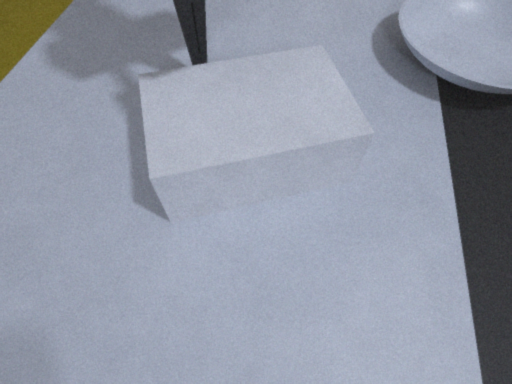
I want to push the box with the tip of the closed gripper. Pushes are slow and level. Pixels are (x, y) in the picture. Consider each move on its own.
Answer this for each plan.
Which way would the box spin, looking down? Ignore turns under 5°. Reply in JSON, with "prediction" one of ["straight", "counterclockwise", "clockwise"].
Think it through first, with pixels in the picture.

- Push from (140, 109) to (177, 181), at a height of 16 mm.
Center of mass: (249, 130)
Looking along the push, its line passes 61 mm right of the center of mass.
Pushing on the right turns it counterclockwise.
Answer: {"prediction": "counterclockwise"}

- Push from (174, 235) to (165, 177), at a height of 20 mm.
Center of mass: (249, 130)
Looking along the push, its line passes 64 mm left of the center of mass.
Pushing on the left turns it clockwise.
Answer: {"prediction": "clockwise"}

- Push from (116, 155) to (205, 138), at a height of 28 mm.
Center of mass: (249, 130)
The line of the push goes through the center of mass.
That leaves almost no lever to turn it.
Answer: {"prediction": "straight"}
